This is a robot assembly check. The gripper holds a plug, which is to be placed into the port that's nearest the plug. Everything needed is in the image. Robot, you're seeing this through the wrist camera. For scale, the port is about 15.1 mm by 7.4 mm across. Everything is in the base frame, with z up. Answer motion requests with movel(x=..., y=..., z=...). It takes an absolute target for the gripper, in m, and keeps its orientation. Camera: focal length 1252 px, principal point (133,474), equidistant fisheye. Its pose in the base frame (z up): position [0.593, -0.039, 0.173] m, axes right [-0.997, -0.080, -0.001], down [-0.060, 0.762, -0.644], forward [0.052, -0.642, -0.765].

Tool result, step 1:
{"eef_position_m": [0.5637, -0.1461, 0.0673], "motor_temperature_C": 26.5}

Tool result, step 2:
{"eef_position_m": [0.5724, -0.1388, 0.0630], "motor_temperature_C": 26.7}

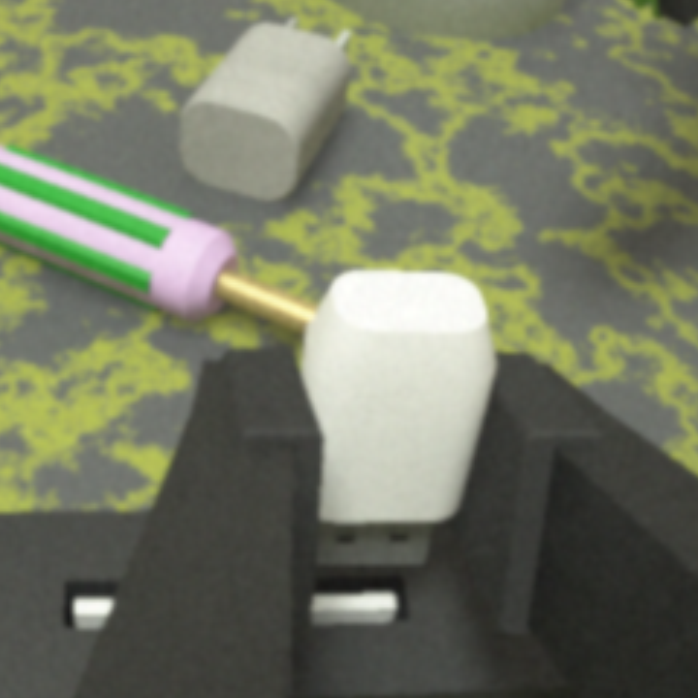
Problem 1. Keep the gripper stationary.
movel(x=0.5724, y=-0.1388, z=0.0630)
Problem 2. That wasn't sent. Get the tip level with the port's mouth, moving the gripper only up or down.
movel(x=0.5724, y=-0.1388, z=0.0529)
